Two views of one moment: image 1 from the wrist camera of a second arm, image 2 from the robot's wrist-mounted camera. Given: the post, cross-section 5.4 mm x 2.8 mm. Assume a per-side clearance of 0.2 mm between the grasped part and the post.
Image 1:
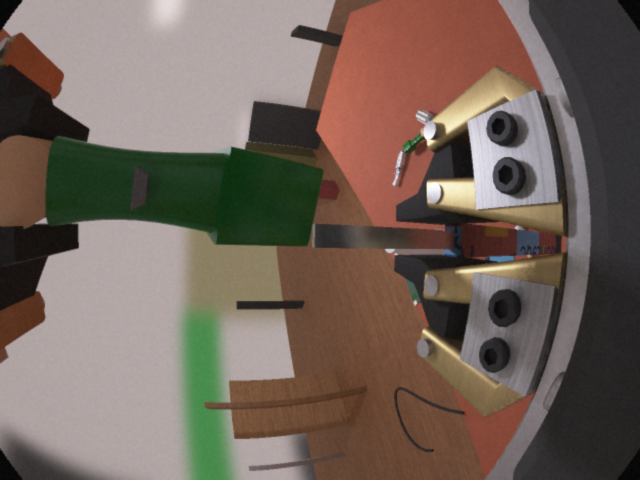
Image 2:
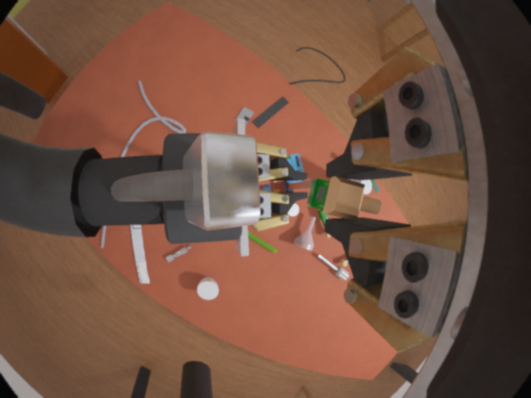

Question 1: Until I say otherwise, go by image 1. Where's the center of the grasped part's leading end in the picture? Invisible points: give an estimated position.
(298, 203)
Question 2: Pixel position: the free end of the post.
(313, 235)
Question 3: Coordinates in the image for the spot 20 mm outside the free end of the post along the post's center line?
(225, 233)
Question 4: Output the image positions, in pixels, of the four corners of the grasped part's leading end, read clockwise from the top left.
(290, 166), (325, 168), (308, 247), (278, 230)
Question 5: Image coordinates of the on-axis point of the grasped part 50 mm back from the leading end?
(53, 180)
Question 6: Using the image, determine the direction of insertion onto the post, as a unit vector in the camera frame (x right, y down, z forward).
[0.97, 0.02, 0.23]
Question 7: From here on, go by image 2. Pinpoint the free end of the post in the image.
(318, 183)
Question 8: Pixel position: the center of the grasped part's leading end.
(319, 194)
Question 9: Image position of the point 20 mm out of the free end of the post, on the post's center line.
(337, 181)
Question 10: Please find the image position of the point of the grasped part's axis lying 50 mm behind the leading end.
(339, 197)
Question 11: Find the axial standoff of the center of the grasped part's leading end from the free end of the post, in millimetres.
3.8 mm
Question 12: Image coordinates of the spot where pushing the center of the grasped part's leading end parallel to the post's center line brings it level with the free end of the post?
(316, 194)
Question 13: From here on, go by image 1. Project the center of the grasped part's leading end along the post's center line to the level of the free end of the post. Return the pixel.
(315, 204)
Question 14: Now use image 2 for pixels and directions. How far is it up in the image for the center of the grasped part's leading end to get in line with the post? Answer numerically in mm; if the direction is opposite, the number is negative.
7.0
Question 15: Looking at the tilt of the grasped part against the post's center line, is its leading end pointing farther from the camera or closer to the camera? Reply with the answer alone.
farther
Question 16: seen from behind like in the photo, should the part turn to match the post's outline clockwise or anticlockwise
anticlockwise
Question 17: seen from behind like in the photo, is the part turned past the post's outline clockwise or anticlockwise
clockwise
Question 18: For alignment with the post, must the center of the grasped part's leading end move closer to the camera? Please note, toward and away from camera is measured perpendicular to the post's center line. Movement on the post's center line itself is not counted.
no
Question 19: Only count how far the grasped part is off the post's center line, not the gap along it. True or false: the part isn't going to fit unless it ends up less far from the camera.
False
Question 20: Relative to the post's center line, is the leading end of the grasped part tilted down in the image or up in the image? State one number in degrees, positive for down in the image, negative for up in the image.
0
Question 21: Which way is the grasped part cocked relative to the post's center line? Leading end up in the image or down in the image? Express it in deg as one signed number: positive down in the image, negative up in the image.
0
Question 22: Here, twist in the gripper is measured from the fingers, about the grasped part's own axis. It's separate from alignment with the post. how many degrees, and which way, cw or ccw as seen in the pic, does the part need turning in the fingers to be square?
12° ccw
